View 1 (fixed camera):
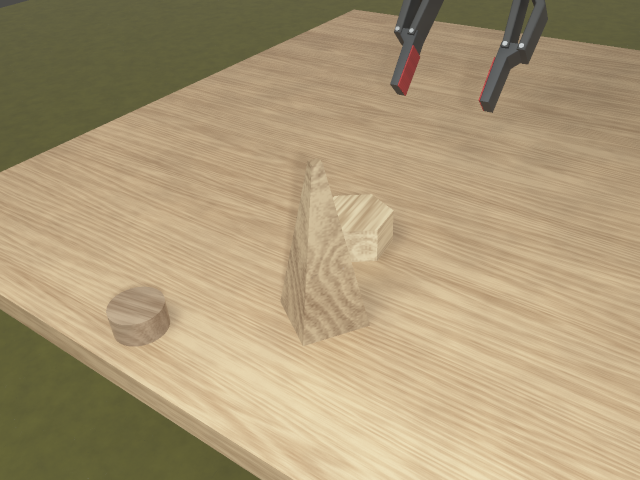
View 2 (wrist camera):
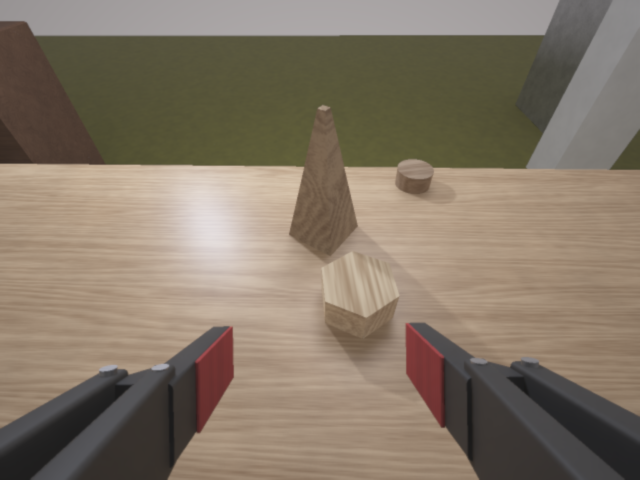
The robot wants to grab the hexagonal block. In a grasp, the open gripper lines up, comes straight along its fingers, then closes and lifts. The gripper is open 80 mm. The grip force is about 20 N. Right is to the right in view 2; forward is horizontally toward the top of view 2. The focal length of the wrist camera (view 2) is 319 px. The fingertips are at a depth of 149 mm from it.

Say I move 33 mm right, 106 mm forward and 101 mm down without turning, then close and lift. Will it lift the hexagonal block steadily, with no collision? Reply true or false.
true

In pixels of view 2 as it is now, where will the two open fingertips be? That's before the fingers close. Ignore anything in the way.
(312, 291) and (399, 289)

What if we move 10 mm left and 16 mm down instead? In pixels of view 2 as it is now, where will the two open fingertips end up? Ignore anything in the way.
(219, 365) and (379, 362)

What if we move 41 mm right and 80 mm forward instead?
(322, 232) and (446, 230)

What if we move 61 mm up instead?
(196, 265) and (439, 261)

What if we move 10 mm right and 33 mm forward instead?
(264, 292) and (413, 290)
